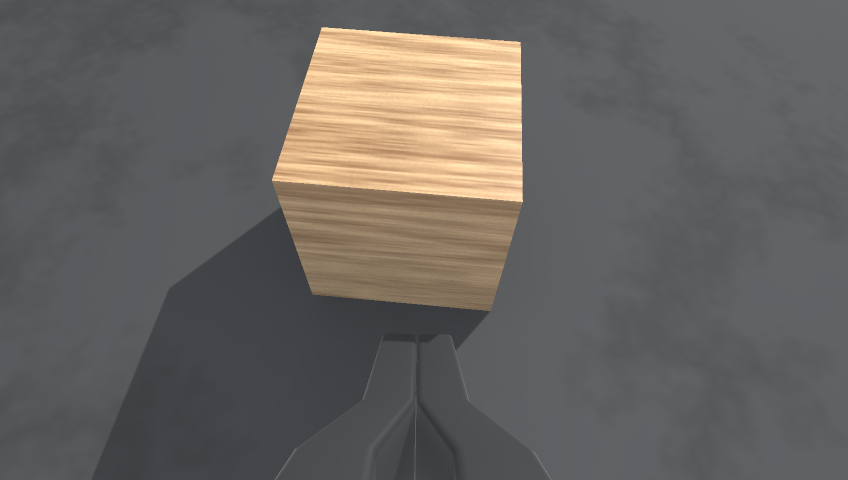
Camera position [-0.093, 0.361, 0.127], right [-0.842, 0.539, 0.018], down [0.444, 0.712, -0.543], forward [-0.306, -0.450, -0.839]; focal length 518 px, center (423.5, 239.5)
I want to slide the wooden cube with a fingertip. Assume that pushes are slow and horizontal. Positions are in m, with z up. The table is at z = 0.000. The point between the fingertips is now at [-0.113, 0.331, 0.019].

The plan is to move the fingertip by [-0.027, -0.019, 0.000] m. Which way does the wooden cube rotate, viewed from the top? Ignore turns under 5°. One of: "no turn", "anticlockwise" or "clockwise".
anticlockwise

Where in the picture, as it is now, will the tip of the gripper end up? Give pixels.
[469, 251]

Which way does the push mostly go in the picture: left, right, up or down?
up

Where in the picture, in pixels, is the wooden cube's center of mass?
[410, 175]

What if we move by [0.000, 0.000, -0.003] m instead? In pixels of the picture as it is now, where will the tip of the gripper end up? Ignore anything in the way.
[415, 376]

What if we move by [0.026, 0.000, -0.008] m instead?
[312, 448]

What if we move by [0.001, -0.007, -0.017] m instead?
[398, 374]

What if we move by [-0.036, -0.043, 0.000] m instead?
[443, 170]
